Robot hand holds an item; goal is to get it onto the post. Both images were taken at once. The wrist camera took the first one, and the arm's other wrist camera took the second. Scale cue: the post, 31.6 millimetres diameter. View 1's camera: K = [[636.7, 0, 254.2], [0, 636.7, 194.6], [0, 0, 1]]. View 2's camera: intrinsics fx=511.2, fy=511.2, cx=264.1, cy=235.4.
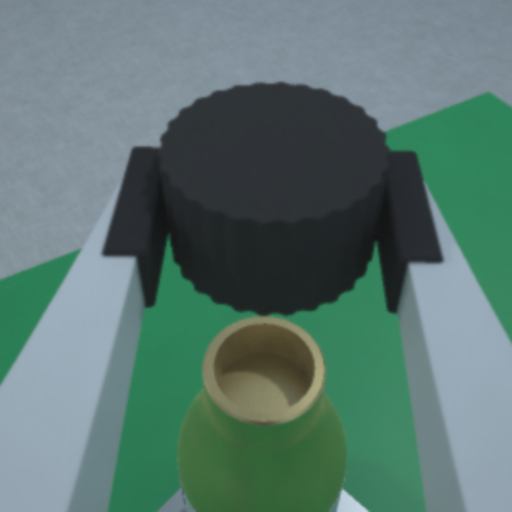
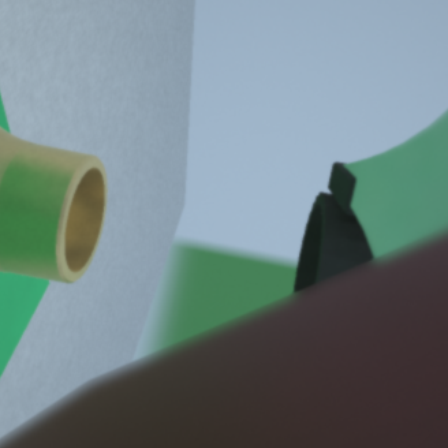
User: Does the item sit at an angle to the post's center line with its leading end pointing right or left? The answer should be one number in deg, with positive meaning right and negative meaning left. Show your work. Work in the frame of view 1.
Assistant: Leading end at (272, 234)
20 mm back along its center line: (273, 151)
If it were straight, that would be at (274, 153)
The difference has a component of 1.3 px left
At about 5.89 px/mm, that's 1.3 / 5.89 = 0.2 mm
Its back end leans asin(0.2 / 20) = 1° that way, so its leading end points right
=> 1

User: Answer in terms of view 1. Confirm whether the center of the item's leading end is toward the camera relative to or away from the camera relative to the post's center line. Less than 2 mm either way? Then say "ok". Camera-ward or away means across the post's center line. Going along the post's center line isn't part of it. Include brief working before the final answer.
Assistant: View 1: leading end at (272, 234), post at (264, 365)
View 2: leading end at (305, 272), post at (86, 220)
Let g be the gap along the axis, d the offset away from view 1's camera, and s the offset to the right in view 1
s ≈ 0.8 mm
In view 1 it looks 24.2 mm out along the axis: 0.53 g + 0.85 d = 24.2
In view 2 it looks 50.3 mm out along the axis: 0.95 g + 0.29 d + 0.09 s = 50.3
Solving: g = 54.6 mm, d = -5.6 mm
=> toward

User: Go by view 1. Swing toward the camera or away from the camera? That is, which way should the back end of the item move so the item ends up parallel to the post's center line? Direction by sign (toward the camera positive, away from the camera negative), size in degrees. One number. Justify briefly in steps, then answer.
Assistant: Leading end at (272, 234)
20 mm back along its center line: (273, 151)
If it were straight, that would be at (274, 153)
The difference has a component of 1.7 px away from the camera
At about 3.73 px/mm, that's 1.7 / 3.73 = 0.5 mm
Its back end leans asin(0.5 / 20) = 1° that way, so its leading end points toward the camera
=> 1
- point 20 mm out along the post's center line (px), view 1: (265, 318)
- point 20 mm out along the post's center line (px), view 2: (167, 235)
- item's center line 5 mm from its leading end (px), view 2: (326, 276)
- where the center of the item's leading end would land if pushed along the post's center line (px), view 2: (77, 228)
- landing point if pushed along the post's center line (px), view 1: (266, 384)
